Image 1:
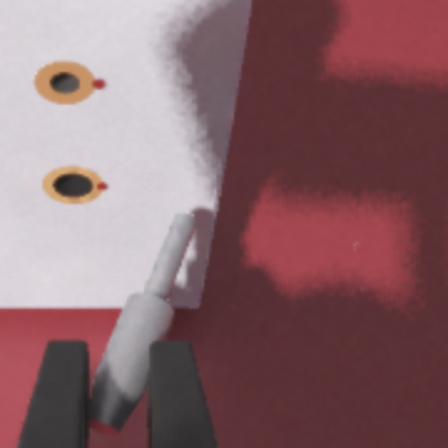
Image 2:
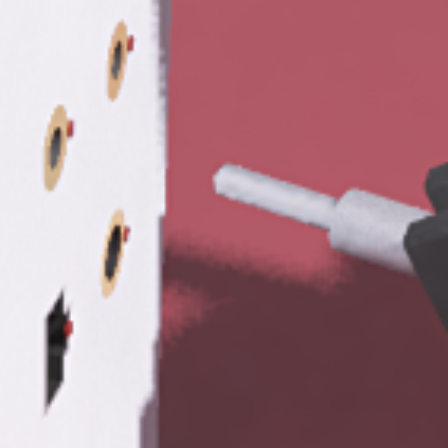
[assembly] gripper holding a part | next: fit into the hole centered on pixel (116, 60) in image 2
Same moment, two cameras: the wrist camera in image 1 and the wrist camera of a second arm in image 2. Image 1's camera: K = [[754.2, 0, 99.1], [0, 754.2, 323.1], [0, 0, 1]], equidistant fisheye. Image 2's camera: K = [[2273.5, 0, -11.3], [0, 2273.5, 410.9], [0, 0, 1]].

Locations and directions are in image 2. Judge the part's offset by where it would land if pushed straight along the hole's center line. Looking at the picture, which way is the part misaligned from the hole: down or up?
Down
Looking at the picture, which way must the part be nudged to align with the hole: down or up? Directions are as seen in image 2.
Up
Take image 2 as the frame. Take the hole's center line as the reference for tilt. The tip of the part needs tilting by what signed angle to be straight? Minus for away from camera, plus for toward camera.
+18°
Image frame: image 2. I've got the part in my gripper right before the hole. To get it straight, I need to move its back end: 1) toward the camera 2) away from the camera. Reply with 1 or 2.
2
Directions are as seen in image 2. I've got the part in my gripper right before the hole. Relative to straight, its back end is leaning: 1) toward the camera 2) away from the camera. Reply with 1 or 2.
1
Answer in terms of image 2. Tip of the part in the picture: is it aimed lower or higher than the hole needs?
higher
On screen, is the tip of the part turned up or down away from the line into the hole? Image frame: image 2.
up
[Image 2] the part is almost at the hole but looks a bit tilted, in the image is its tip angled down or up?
its tip is angled up.
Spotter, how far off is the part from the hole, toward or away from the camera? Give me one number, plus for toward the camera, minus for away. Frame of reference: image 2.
-26.9 mm
